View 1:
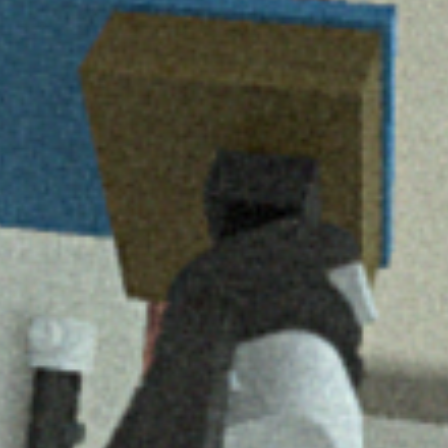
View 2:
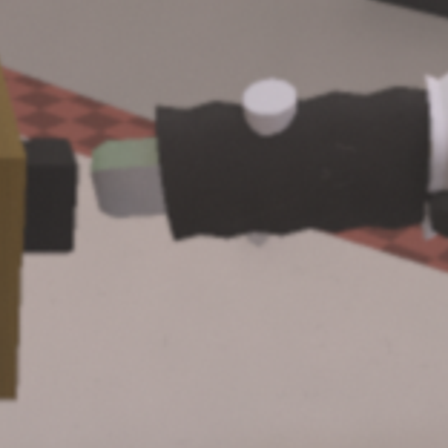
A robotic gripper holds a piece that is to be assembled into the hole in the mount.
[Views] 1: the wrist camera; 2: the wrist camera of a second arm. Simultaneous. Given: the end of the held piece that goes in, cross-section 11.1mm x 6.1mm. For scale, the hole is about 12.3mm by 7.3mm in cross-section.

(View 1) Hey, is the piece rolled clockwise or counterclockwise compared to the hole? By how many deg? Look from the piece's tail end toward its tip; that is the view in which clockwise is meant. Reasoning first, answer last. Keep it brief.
Across its tip, its midline runs from [237, 251] to [293, 232]
Matched to the hole, that would run from [234, 242] to [295, 242]
So it's rolled about 19° counterclockwise
Answer: 19 deg counterclockwise
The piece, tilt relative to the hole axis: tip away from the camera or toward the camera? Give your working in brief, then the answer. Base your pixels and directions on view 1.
If it were straight, the piece would be seen about 42° from end-on
It's seen about 22° from end-on
Its tail end leans 42 - 22 = 20° toward the camera, so its tip points away from the camera
Answer: Away
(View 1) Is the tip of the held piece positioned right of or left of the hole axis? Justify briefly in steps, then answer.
Tip at [265, 242], hole at [255, 222]
Gap along the axis ≈ 3.8 mm
Pushed straight in, it lands at [271, 225]
Its miss has a component of 15.6 px right
Scale that way ≈ 6.88 px/mm
Offset = 15.6 / 6.88 = 2.3 mm
Answer: Right
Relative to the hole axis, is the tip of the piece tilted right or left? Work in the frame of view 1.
Left
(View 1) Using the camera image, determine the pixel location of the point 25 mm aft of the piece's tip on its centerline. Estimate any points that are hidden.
[256, 317]
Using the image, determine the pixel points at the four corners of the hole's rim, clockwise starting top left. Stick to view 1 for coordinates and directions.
[212, 198], [295, 206], [297, 246], [217, 238]
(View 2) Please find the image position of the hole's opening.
[72, 195]
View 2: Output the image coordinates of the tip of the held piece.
[96, 181]
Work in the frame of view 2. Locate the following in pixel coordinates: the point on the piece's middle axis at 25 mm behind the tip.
[255, 170]
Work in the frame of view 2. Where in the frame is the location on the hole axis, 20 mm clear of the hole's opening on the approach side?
[194, 193]
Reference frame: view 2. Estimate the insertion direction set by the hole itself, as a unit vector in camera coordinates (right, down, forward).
[-0.99, 0.03, -0.14]
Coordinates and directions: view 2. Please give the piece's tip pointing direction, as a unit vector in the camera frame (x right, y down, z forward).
[-0.97, 0.04, 0.22]
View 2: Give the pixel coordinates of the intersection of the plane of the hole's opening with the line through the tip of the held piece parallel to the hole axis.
[72, 181]
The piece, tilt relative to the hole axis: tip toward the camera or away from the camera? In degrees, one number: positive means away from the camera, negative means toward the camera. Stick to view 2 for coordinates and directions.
21
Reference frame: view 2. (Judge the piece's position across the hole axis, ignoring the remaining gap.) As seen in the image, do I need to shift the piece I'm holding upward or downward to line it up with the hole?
downward
